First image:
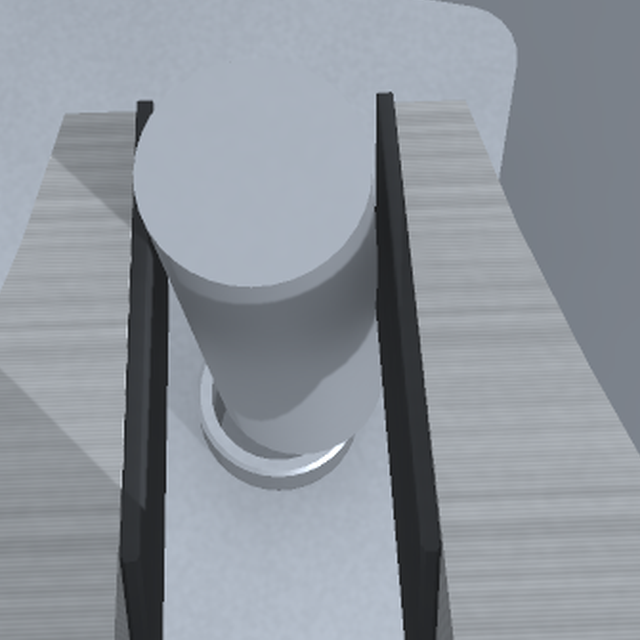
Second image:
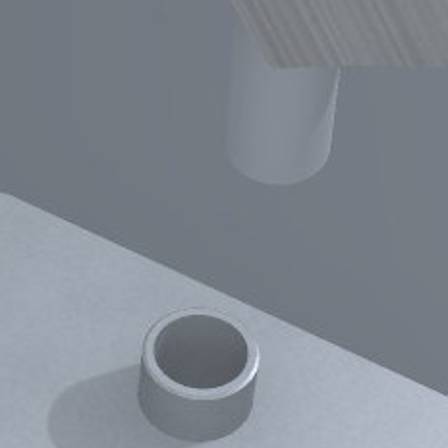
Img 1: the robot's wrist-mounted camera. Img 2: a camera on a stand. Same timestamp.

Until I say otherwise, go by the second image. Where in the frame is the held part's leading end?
[277, 145]
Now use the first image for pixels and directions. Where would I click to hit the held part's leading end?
[300, 371]
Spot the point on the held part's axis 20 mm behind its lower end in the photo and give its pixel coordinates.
[283, 299]
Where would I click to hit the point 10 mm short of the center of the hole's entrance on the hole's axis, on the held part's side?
[277, 371]
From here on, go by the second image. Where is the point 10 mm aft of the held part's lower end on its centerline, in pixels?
[283, 84]
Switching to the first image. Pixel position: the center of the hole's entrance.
[278, 392]
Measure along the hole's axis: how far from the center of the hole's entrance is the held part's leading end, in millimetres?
37.7 mm
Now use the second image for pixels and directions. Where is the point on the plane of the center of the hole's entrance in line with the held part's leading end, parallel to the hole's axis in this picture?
[246, 353]
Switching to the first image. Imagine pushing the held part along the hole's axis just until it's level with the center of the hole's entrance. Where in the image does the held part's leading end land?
[299, 453]
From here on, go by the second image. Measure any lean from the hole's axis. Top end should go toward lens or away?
away
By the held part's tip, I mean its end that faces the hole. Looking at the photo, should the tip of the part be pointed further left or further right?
It should be pointed further left.
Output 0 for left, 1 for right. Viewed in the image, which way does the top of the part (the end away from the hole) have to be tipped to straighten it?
1
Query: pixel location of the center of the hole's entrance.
[200, 351]
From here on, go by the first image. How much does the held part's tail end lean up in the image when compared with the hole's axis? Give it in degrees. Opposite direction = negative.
1
